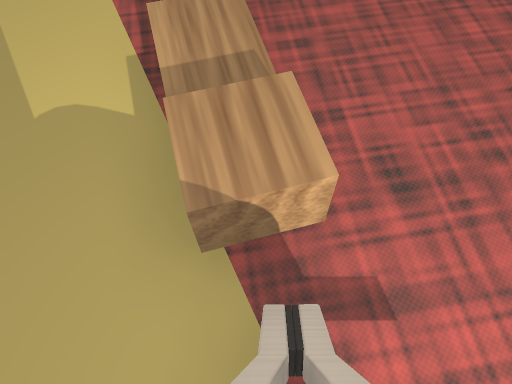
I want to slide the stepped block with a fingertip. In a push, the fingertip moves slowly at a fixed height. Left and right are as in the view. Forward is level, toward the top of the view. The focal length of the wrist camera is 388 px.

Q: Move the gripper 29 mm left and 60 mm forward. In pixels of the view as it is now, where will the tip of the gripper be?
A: (221, 182)

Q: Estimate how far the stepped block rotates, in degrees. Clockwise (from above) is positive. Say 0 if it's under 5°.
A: 10
